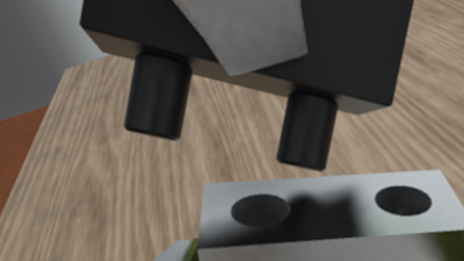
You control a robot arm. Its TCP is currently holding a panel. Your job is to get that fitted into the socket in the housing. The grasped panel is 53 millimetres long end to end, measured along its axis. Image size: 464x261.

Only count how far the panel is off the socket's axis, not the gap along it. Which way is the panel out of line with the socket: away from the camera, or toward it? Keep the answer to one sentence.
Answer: It is out of line away from the camera.

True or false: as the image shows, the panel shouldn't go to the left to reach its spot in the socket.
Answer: True

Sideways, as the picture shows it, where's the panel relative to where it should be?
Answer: Too far left

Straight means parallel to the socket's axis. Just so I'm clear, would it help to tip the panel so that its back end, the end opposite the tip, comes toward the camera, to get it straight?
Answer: Yes

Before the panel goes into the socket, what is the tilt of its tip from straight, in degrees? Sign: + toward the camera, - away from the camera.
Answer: +30°

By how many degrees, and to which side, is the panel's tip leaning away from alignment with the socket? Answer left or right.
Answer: 14 degrees, left

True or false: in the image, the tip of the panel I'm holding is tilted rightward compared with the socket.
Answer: False

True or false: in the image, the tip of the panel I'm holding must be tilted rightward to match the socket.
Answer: True
